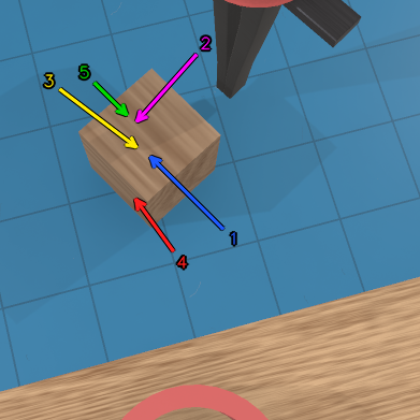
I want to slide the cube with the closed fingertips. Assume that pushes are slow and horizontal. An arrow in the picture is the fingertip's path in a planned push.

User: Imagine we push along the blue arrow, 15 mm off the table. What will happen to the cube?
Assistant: It slides along with almost no turn.
